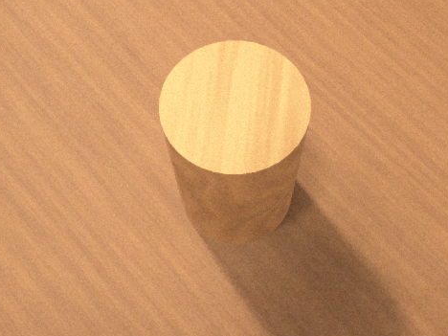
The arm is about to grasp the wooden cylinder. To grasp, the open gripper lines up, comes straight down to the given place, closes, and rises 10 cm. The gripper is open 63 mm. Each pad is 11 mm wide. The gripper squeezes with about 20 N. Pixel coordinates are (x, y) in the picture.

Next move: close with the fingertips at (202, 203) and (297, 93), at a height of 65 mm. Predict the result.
It's held firmly, and lifts cleanly.
